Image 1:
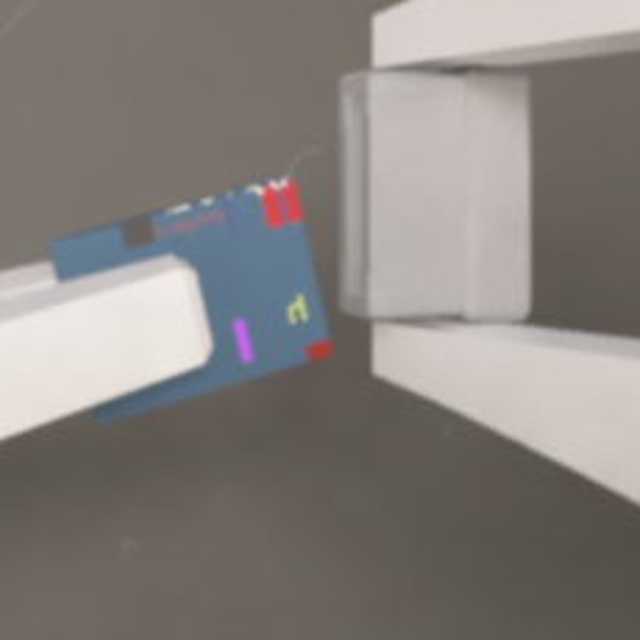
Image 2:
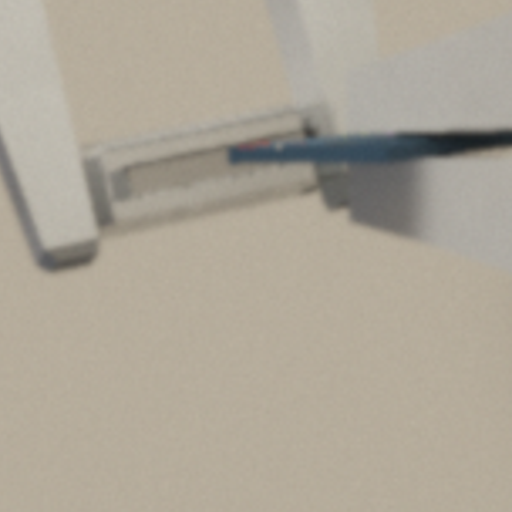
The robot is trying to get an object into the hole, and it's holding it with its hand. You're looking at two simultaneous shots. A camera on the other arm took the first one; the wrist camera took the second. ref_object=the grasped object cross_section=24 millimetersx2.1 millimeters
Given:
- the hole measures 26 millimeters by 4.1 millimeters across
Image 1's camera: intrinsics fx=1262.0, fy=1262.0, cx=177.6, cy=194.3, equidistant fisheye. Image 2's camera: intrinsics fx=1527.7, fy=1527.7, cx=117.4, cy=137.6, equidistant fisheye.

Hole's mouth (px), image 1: [354, 194]
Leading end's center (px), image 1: [311, 264]
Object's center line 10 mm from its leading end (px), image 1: [238, 286]
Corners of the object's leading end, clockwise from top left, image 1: [288, 174], [293, 176], [333, 353], [328, 349]
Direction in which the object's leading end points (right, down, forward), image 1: [0.95, -0.26, 0.16]
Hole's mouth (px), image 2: [227, 161]
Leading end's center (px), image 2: [308, 146]
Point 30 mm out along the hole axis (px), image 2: [298, 137]
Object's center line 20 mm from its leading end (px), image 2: [407, 144]
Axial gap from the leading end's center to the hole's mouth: 5.9 mm
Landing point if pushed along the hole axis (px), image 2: [294, 151]
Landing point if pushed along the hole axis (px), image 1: [352, 263]
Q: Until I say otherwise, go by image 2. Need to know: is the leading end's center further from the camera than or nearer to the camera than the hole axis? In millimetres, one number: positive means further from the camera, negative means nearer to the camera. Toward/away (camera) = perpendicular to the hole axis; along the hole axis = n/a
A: 8.9
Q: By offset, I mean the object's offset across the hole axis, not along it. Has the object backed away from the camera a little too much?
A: Yes
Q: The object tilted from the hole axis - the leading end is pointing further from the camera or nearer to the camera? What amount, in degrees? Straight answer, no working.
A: 14.7° nearer
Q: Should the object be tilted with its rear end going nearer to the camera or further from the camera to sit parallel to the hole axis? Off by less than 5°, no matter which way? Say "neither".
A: Nearer
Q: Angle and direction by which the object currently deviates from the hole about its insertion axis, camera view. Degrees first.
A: 5.5° clockwise
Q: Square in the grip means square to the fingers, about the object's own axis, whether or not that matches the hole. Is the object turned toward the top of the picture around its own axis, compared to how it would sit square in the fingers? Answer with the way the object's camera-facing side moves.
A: No
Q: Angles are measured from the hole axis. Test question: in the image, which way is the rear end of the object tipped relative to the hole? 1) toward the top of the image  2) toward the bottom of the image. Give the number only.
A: 2
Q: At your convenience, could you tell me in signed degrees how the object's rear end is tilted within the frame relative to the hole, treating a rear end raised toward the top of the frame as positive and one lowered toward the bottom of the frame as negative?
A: -8.9°
